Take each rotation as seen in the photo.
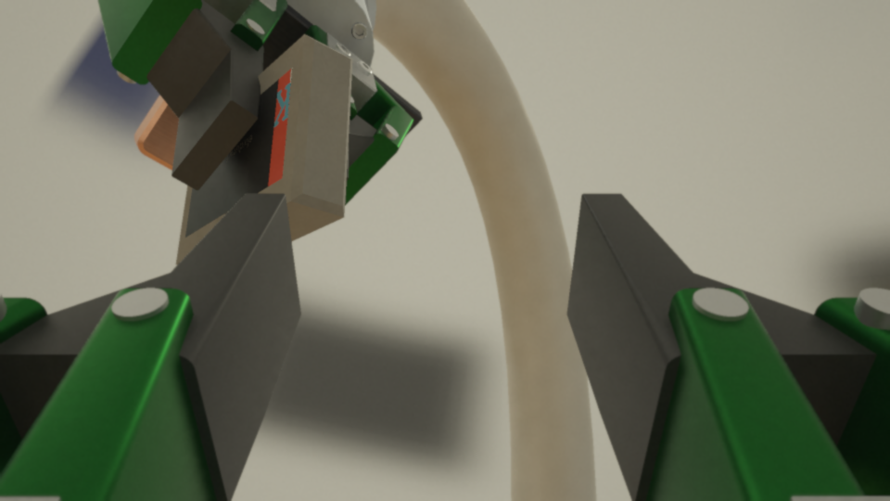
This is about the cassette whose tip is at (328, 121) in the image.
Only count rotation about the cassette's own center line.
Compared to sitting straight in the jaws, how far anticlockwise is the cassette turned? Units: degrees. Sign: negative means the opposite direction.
15
